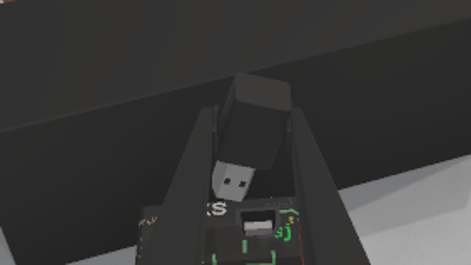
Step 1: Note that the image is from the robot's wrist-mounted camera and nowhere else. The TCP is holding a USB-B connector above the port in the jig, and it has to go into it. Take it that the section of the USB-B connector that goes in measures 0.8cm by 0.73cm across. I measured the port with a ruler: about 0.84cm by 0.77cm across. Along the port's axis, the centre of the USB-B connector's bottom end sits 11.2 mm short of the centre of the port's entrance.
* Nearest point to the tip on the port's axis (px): (254, 189)
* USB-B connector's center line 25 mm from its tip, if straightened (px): (217, 105)
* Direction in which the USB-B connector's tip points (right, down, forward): [-0.26, 0.74, 0.62]
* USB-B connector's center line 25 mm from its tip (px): (257, 106)
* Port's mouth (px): (258, 222)
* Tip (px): (228, 189)

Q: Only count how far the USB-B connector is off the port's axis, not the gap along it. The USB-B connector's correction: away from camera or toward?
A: Toward the camera.

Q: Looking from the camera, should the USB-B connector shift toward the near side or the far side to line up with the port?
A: Near side

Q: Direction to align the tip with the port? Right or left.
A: Right

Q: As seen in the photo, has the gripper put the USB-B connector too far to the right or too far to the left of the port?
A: It has put it too far to the left.

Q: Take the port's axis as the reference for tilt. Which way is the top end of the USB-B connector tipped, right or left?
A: It's tipped right.

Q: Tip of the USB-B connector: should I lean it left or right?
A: Right.

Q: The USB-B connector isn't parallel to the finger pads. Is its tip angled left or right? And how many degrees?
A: Left, 15 degrees
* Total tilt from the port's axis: 20 degrees
